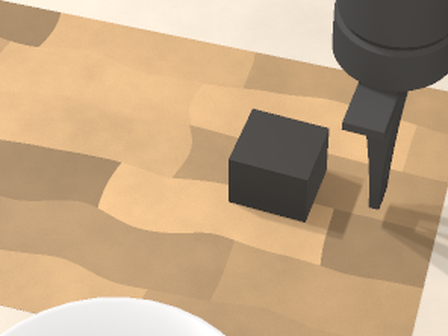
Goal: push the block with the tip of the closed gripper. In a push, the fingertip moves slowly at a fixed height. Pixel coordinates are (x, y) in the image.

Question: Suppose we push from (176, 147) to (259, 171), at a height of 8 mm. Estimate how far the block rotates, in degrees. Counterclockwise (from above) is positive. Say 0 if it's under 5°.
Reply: 0
